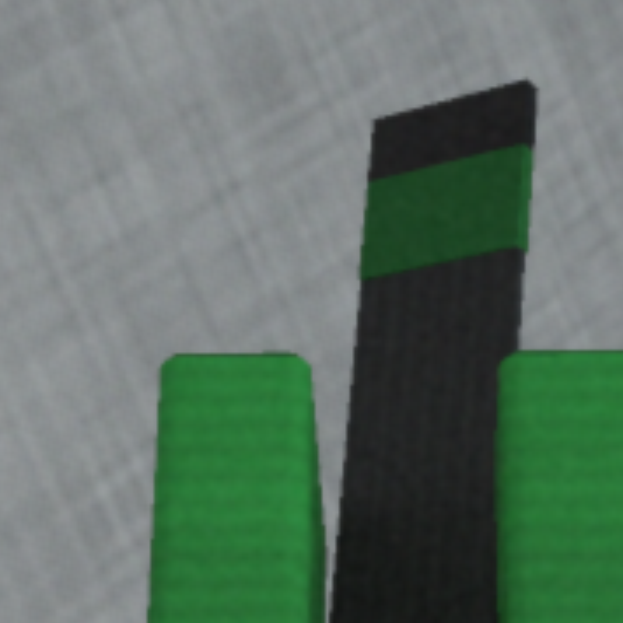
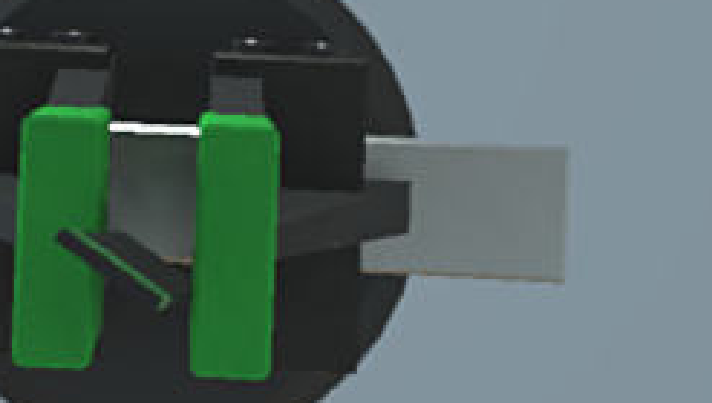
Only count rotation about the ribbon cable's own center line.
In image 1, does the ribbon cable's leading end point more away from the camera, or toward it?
away
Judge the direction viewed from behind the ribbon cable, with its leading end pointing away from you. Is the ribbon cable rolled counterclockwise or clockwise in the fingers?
counterclockwise
